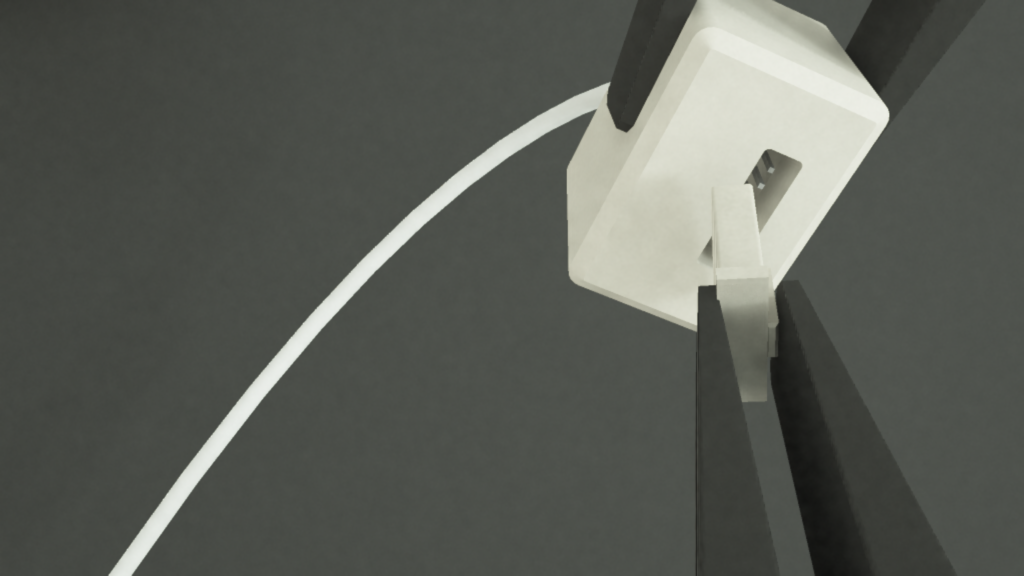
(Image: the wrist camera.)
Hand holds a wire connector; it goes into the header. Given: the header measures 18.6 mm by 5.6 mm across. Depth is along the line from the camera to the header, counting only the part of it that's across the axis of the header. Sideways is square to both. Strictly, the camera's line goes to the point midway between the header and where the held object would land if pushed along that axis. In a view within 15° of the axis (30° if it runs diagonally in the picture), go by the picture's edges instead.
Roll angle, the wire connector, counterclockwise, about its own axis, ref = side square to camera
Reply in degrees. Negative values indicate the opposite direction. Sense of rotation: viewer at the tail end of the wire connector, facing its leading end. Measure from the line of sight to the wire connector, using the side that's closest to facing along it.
-4

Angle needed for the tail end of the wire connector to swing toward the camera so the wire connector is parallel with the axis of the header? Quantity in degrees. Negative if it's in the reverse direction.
8

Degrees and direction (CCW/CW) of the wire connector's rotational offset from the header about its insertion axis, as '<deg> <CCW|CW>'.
31 CCW

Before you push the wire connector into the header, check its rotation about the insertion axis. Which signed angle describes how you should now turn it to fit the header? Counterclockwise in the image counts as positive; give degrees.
-31°

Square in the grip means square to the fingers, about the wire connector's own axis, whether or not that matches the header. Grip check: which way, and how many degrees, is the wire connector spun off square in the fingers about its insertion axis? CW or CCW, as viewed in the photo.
CCW 3°

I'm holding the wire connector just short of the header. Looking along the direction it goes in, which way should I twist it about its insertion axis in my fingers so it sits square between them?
Clockwise

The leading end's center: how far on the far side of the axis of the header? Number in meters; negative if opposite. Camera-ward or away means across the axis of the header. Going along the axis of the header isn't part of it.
0.0004

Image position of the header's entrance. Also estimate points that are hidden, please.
[748, 214]

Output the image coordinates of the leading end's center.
[732, 241]

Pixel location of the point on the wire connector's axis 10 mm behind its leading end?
[737, 292]

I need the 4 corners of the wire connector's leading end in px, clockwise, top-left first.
[710, 185], [752, 182], [752, 293], [713, 295]

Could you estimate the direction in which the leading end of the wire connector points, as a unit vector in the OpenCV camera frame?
[0.10, -0.65, 0.75]

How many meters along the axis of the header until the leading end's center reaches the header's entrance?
0.0046 m

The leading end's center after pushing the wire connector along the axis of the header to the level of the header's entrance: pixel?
[727, 224]
